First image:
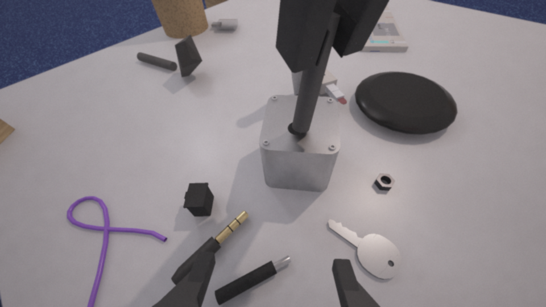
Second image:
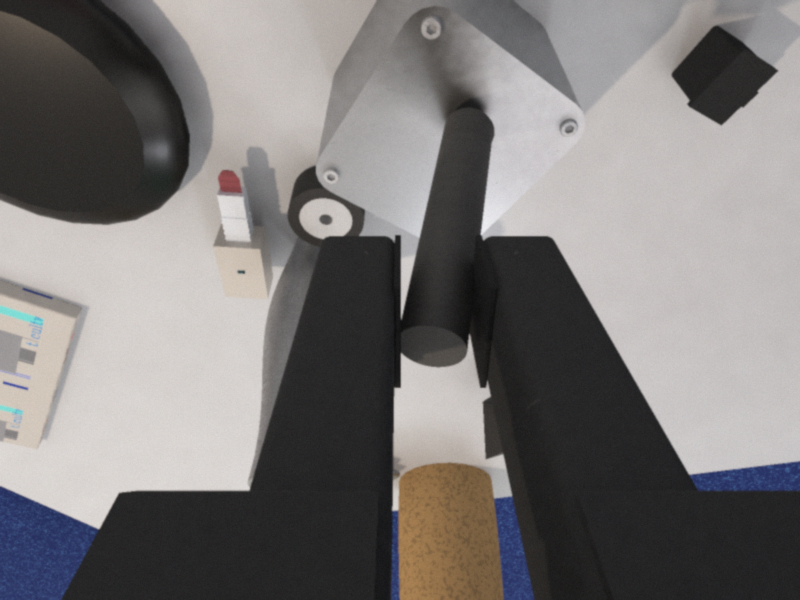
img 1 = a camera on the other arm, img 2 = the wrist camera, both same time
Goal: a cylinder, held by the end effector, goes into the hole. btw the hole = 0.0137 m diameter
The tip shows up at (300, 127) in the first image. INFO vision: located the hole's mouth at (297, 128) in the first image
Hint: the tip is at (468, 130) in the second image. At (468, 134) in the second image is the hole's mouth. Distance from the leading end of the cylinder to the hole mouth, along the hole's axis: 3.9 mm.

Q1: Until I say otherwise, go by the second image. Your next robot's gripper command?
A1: Swing the cylinder's back end 10.2° to the right, pivoting on its tip. Move the cylinder 3.6 mm further from the camera. Then push it straight in.
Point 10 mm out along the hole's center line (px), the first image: (297, 117)
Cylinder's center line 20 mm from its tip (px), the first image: (306, 102)
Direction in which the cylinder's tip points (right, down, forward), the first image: [-0.09, 0.68, 0.73]
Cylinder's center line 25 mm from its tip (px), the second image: (458, 191)
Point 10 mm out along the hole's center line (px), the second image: (472, 155)
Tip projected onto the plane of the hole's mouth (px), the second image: (467, 122)
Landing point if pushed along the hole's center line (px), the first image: (300, 130)
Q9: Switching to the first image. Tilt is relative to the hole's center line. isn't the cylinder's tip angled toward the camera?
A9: yes
